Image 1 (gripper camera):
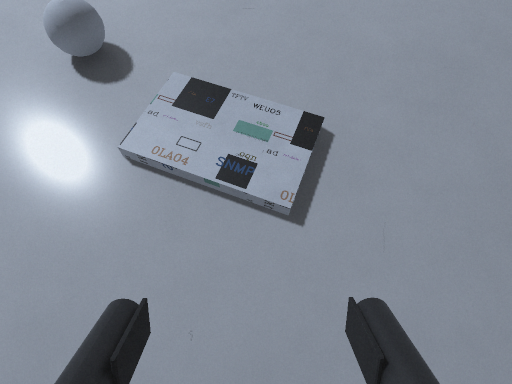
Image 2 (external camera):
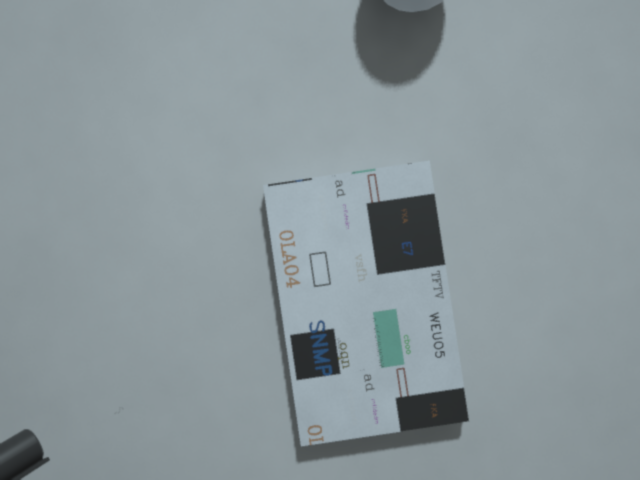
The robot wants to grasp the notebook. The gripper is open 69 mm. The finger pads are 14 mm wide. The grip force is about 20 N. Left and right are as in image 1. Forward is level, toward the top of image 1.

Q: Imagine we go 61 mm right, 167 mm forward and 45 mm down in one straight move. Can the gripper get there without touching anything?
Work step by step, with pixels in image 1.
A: Path of the gripper's tip: [248, 314] to [333, 80]
Height above the table: 77 mm to 32 mm
Nothing is in the way.
Answer: Yes
